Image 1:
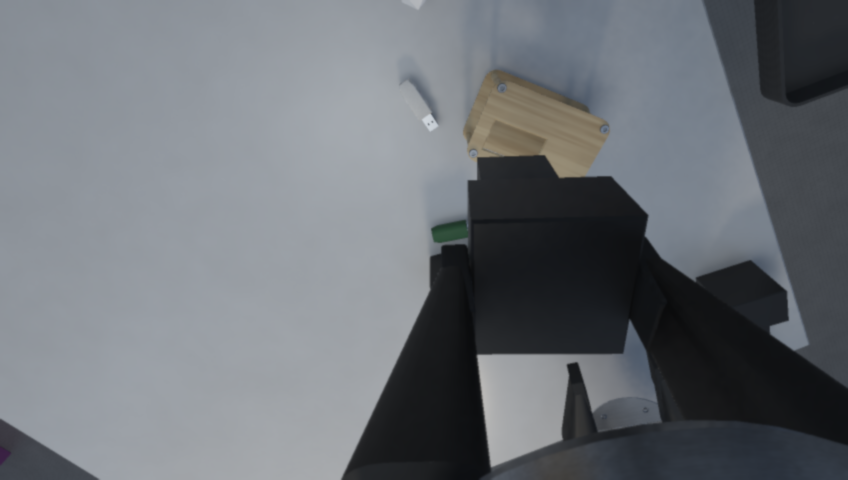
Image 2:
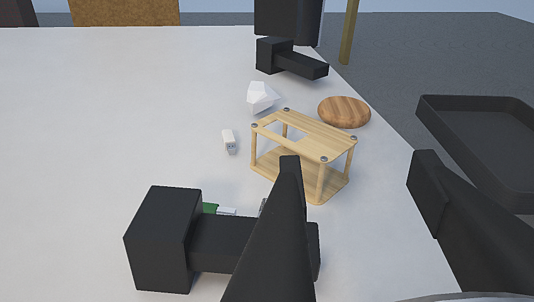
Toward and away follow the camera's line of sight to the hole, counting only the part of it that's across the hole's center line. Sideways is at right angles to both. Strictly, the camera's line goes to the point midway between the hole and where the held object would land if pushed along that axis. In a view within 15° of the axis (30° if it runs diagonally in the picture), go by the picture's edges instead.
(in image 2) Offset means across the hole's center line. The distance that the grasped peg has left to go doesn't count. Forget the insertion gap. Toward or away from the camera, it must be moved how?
Toward the camera

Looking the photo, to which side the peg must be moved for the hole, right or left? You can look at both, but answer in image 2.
Right

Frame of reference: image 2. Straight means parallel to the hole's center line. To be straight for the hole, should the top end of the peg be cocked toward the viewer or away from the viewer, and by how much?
Toward the viewer, 3.5°

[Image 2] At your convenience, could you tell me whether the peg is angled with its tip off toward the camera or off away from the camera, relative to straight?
Toward
